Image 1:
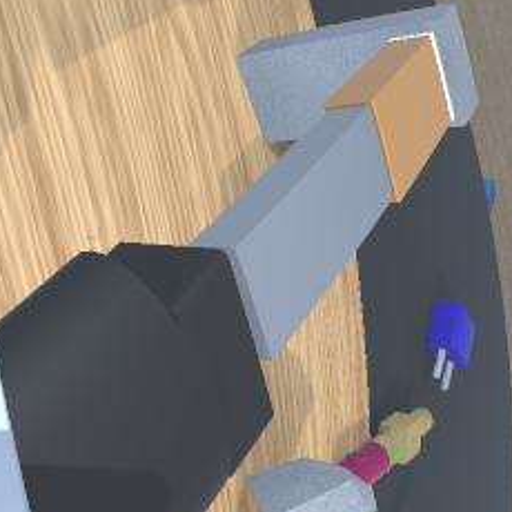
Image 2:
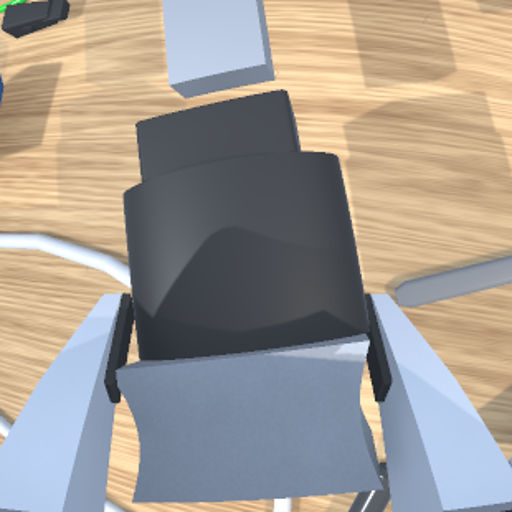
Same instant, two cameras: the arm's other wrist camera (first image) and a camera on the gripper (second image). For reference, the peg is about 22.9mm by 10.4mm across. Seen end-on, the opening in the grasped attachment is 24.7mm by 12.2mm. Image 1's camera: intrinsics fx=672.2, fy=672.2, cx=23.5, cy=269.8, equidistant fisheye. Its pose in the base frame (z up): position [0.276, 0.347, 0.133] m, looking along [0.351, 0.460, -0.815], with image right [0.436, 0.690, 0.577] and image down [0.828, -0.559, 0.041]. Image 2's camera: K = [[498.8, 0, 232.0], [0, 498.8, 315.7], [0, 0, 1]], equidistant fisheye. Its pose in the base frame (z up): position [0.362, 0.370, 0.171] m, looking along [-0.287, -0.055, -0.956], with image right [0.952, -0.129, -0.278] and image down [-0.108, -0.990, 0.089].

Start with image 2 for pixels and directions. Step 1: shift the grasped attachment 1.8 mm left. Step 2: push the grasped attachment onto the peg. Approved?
Not yet. That move goes the wrong way. Swing the grasped attachment's rear end 3 degrees farther from the camera, pivoting on its leading end. Turn it 4 degrees counterclockwise, as seen from its rear end. Move the grasped attachment 1.8 mm right. Then guide it straight on.
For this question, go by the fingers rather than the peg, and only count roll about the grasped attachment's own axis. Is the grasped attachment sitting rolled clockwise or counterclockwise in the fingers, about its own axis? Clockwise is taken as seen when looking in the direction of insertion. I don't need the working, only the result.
counterclockwise
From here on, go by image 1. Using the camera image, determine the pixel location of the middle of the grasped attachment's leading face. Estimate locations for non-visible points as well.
[199, 331]
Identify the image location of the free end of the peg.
[230, 305]
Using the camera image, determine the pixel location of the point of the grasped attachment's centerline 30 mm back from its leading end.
[82, 466]
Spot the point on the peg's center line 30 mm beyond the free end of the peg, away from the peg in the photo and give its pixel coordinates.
[119, 421]
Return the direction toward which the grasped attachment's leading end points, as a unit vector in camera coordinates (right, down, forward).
[0.66, -0.58, 0.48]
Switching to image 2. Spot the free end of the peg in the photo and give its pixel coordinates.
[222, 81]
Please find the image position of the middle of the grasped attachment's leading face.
[219, 120]
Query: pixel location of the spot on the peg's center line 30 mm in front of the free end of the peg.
[236, 205]
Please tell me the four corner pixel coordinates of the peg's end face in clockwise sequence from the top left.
[168, 85], [265, 63], [275, 80], [185, 98]
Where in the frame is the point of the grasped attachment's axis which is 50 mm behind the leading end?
[250, 338]
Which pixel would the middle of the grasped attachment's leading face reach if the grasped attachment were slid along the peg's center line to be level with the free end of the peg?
[215, 82]
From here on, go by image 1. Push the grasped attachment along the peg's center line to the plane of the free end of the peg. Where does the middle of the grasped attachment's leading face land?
[231, 297]
